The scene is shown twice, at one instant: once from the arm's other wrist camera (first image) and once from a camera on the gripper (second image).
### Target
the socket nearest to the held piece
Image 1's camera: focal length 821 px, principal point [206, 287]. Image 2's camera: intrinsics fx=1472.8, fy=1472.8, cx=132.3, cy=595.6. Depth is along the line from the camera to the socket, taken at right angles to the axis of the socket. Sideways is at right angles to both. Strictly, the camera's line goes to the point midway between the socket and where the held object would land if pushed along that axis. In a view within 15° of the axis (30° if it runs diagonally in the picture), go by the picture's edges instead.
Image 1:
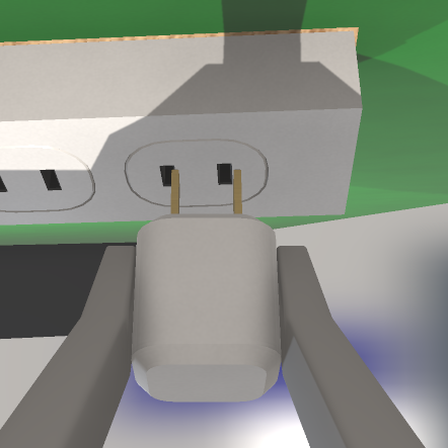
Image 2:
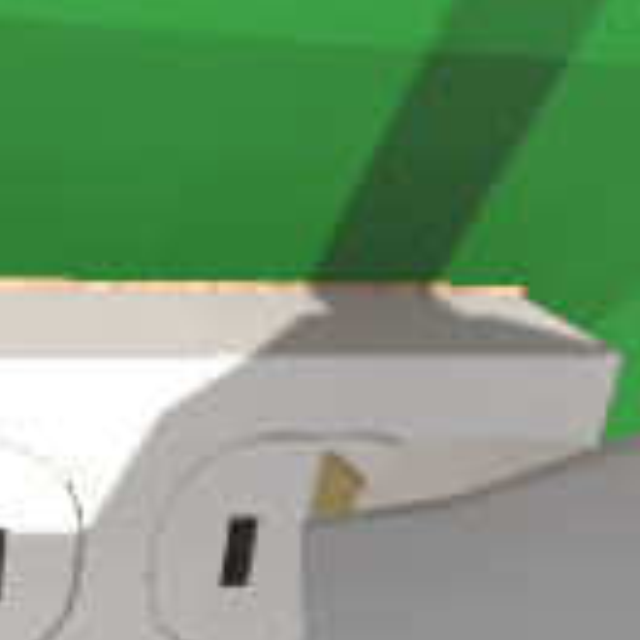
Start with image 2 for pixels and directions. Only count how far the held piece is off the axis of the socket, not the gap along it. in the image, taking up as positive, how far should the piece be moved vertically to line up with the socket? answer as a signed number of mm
-10.6 mm

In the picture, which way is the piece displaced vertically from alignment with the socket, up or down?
Up

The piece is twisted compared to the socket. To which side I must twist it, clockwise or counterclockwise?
Counterclockwise

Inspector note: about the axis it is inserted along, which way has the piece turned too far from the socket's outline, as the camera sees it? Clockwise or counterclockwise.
clockwise
